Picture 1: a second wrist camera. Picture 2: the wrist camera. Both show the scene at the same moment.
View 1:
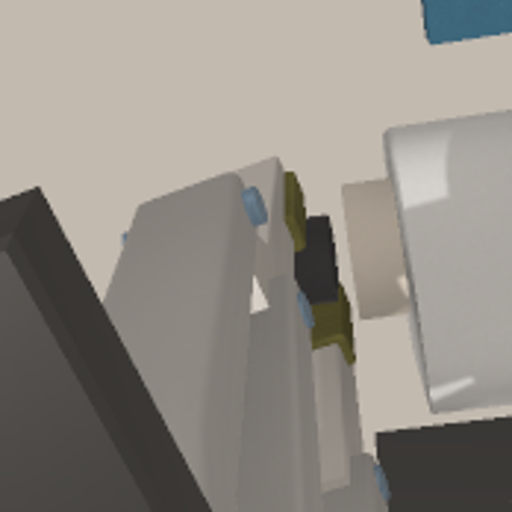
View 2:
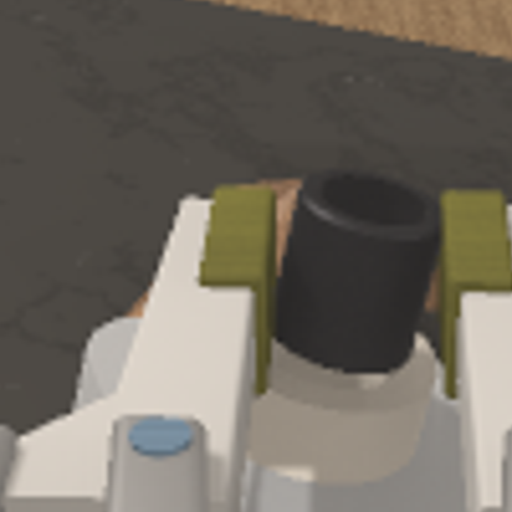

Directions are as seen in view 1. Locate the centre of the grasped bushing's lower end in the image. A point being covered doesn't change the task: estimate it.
(333, 258)

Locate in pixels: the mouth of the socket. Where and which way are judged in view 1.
(350, 252)

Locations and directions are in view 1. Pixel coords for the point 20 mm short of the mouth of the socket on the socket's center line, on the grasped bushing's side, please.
(232, 268)

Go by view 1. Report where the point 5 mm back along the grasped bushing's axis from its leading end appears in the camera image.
(302, 261)

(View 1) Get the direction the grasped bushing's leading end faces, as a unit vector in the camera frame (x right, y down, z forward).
[0.98, -0.13, -0.15]

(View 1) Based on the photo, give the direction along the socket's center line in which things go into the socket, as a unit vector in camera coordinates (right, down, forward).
[0.98, -0.14, -0.10]

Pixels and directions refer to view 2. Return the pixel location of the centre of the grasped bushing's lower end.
(340, 334)

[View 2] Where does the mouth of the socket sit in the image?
(326, 344)

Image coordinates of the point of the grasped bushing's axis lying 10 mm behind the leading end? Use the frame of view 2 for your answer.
(363, 242)

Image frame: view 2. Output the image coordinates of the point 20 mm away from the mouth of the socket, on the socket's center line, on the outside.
(373, 165)

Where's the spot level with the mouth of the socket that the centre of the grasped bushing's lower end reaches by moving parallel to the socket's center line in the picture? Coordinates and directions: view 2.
(333, 360)

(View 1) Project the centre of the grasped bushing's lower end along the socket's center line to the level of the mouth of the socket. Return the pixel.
(350, 255)

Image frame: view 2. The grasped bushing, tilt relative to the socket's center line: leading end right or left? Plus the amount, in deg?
Right, 1°

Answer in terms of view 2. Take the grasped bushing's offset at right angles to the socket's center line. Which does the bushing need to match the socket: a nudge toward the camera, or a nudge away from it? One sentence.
It needs a nudge away from the camera.

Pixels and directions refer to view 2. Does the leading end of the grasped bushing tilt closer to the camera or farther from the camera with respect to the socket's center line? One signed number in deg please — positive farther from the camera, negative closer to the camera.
-3

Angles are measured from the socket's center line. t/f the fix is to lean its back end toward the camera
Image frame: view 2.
true
